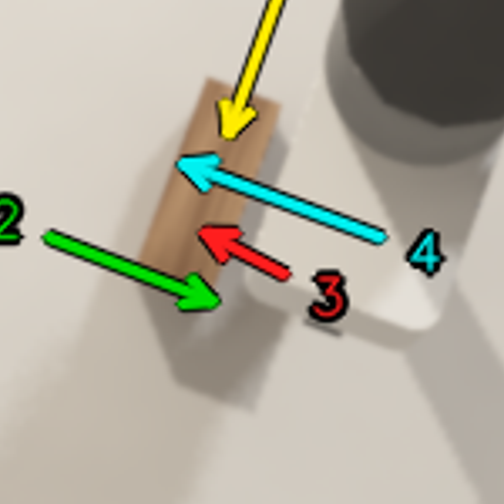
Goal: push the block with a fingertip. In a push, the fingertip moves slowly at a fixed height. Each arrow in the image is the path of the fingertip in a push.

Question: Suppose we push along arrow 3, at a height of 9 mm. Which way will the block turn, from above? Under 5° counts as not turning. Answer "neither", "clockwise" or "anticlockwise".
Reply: clockwise

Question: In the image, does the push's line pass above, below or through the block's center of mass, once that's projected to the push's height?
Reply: Below it

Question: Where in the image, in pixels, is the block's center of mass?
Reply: (207, 192)
